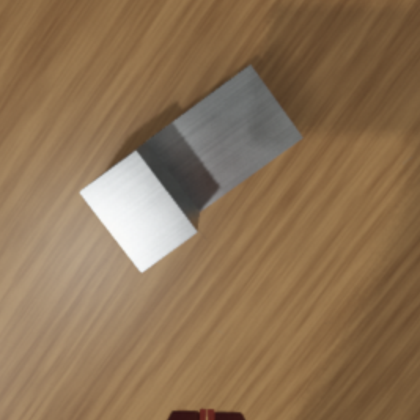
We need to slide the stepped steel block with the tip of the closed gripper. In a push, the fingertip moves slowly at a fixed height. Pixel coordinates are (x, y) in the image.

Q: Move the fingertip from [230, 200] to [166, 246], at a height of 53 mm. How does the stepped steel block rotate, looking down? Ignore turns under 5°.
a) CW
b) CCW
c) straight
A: a
